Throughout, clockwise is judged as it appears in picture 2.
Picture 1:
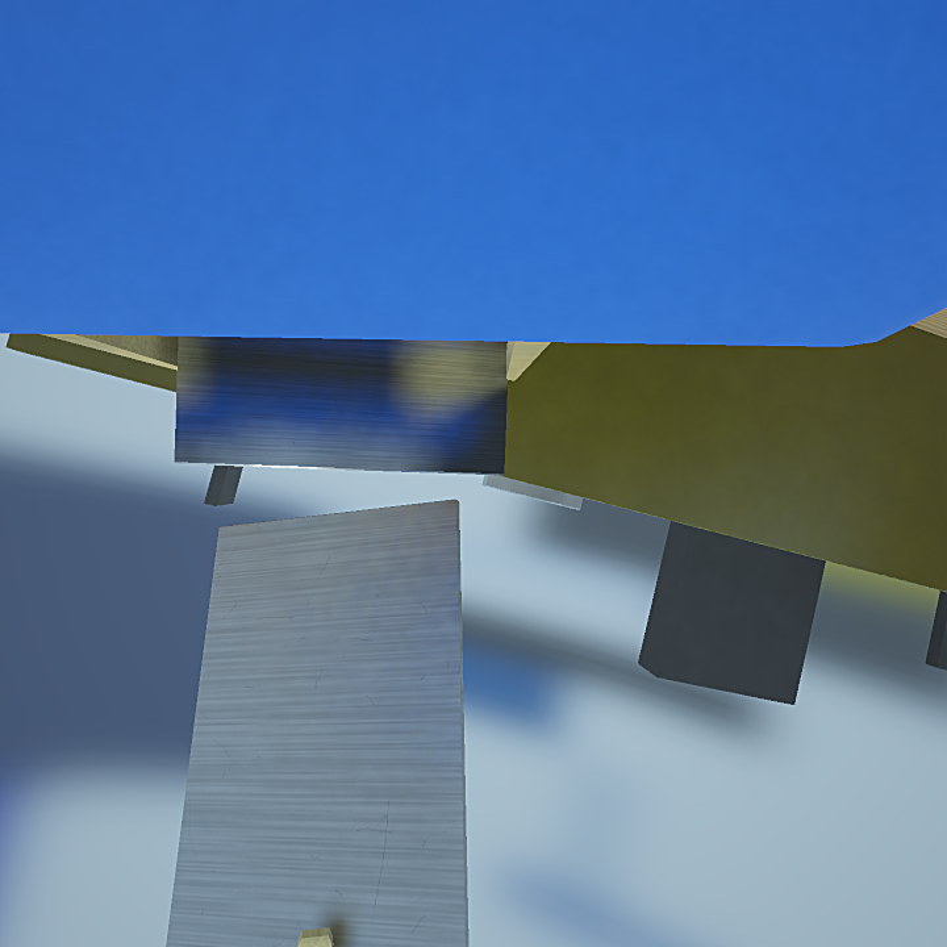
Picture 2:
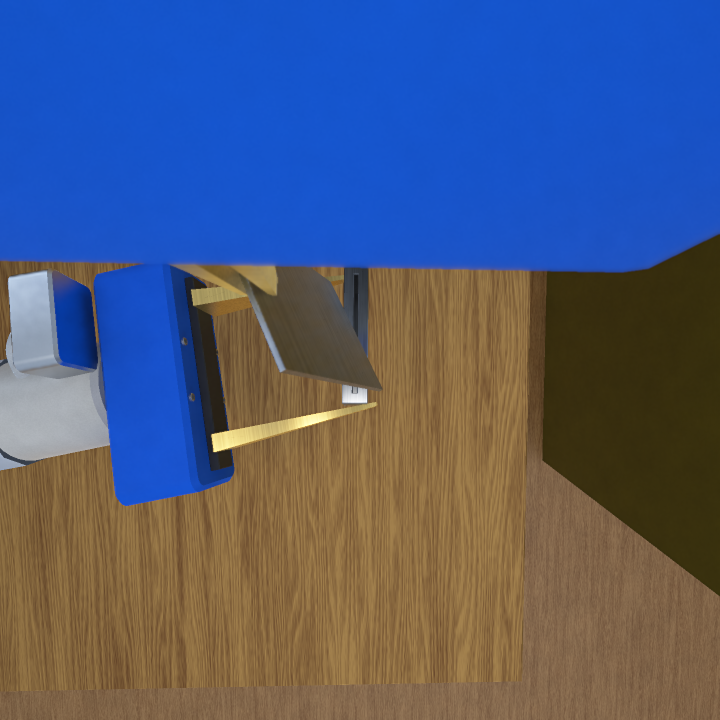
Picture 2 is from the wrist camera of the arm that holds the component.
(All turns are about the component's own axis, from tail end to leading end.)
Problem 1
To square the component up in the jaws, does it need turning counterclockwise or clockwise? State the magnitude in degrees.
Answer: 27° clockwise

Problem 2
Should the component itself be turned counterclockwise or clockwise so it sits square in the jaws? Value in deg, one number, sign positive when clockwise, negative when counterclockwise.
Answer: 27
